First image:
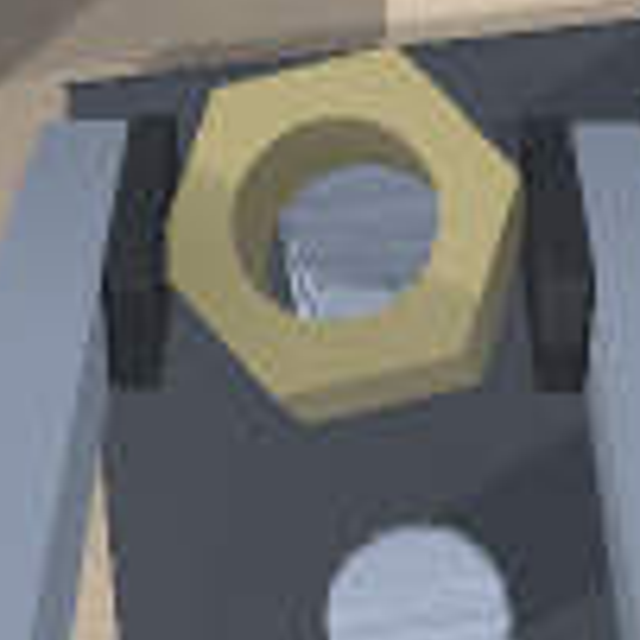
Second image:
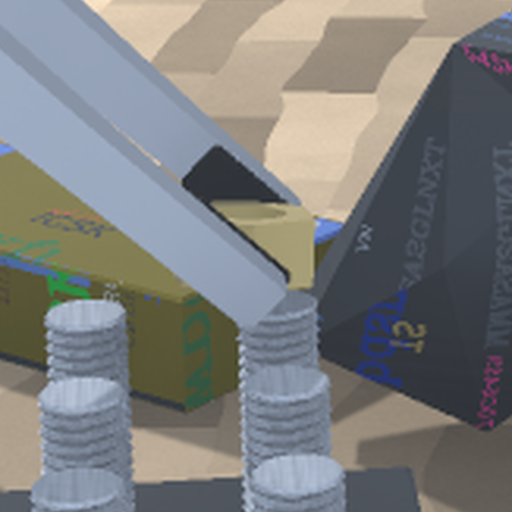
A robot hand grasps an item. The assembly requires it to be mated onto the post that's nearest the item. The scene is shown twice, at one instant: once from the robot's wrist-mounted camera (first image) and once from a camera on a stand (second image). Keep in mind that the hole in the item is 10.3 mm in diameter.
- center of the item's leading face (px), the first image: (363, 258)
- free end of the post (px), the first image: (366, 192)
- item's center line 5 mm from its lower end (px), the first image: (347, 235)
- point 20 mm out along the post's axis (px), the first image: (367, 94)
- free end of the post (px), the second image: (277, 302)
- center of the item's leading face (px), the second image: (242, 281)
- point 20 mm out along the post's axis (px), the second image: (272, 145)
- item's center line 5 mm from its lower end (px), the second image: (243, 240)
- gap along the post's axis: 3 mm
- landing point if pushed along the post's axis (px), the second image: (242, 302)
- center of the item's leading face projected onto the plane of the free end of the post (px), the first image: (363, 267)
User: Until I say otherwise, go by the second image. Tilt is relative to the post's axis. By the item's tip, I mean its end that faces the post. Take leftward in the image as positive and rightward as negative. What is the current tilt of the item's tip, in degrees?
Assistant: 3.7°
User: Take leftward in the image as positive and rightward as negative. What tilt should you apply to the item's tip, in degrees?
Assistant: -3.7°
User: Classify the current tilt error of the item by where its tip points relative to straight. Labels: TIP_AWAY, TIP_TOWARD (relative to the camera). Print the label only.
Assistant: TIP_TOWARD
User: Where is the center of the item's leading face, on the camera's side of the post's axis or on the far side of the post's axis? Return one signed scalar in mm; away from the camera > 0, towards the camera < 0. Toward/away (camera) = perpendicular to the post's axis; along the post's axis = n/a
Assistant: 1
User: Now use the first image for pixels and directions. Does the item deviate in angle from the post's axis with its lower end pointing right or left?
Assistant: right
